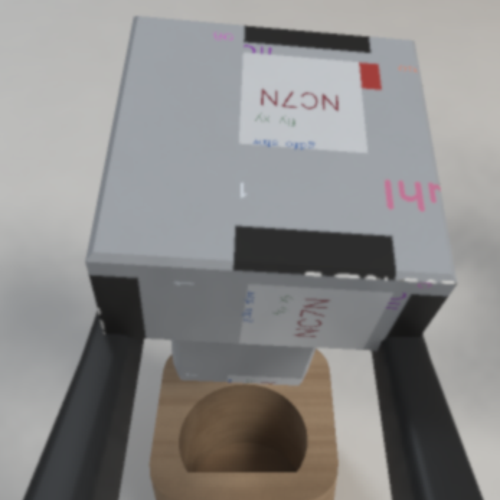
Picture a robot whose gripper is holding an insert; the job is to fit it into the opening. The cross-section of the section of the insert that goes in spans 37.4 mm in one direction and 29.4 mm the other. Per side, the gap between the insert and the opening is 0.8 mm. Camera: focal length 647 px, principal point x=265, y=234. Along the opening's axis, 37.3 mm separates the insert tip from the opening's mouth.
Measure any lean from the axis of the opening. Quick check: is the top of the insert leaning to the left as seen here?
No.
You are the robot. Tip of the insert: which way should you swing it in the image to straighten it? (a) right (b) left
a
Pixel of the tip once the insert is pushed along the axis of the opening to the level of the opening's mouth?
x=244, y=424
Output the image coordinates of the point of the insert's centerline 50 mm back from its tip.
x=257, y=246
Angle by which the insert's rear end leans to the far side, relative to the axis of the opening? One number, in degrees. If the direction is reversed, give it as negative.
-16
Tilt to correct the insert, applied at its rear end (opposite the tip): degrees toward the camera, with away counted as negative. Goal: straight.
-16°
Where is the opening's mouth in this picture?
x=243, y=437
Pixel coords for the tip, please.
x=241, y=346
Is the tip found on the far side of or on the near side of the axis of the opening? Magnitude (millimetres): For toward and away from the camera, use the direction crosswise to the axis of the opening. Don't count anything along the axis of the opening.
Far side, 4.4 mm
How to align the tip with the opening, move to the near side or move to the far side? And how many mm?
Near side, 4.4 mm
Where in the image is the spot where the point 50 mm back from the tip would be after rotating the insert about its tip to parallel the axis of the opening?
x=235, y=199
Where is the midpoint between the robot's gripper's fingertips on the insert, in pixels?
x=258, y=214
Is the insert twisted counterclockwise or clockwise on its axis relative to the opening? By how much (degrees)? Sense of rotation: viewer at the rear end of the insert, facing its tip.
0°
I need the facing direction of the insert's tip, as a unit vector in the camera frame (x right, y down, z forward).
[-0.10, 0.55, 0.83]
